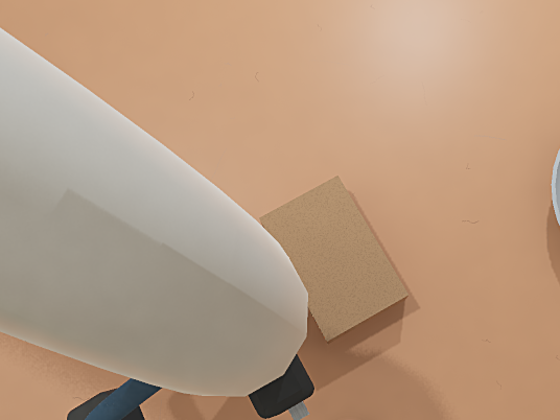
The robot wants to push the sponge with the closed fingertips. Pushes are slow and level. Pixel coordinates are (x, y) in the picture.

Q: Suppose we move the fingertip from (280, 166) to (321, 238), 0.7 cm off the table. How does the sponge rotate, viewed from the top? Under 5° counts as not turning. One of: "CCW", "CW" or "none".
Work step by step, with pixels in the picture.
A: In the picture, it goes mostly down.
The center of mass is at (332, 259).
The push's line passes through the center of mass.
Pushing down, through the center of mass, slides it with almost no turn.
Answer: none
